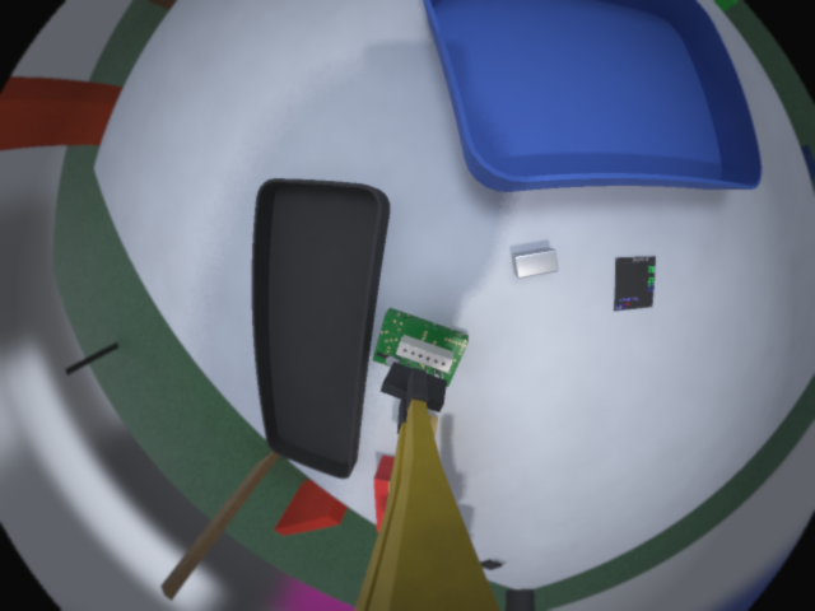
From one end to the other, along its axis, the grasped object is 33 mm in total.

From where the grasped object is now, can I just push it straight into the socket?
Yes. It's lined up and straight, so push it straight in.
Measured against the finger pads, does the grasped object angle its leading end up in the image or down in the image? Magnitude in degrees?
Unclear from this view: somewhere between 14 degrees up and 34 degrees down. A closer look or another angle would help.
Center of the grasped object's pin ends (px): [421, 366]
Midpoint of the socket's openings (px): [424, 357]
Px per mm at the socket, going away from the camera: 1.4
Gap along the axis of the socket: 11.3 mm
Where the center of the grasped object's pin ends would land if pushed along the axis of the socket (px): [424, 357]
